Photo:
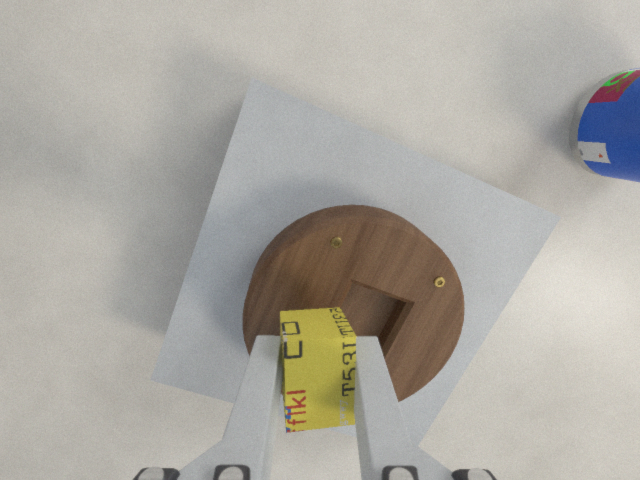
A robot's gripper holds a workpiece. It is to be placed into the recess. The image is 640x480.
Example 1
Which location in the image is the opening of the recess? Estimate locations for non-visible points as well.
x=363, y=329
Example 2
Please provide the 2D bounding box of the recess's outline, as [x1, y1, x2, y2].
[320, 285, 408, 369]
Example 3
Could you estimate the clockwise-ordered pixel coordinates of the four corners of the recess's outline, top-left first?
x=353, y=285, x=408, y=305, x=373, y=369, x=320, y=353
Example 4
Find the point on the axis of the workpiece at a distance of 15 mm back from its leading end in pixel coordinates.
x=317, y=372
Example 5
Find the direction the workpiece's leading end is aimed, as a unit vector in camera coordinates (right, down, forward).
[-0.16, -0.19, 0.97]
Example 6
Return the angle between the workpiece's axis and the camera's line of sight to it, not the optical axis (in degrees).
28.9
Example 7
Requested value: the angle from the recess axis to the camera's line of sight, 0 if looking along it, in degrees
33.9
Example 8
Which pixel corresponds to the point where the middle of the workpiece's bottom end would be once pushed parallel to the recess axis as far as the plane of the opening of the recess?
x=309, y=329
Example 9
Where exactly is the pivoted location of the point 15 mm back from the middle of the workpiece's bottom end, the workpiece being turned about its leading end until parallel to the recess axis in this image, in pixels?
x=312, y=377
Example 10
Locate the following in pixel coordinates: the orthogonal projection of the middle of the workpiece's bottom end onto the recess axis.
x=369, y=347
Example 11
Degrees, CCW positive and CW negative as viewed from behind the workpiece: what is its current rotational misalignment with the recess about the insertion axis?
22.2°
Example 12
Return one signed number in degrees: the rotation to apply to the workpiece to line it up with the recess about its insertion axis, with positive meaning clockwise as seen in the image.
22.2
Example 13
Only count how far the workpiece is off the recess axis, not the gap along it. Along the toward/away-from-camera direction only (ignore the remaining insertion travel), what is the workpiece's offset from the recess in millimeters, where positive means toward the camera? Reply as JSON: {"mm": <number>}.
{"mm": 4.5}
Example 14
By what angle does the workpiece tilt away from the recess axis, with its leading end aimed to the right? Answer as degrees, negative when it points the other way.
-6.5
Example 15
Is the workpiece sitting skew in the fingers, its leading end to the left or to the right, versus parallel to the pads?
Left
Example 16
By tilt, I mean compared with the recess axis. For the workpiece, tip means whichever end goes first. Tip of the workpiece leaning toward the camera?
No
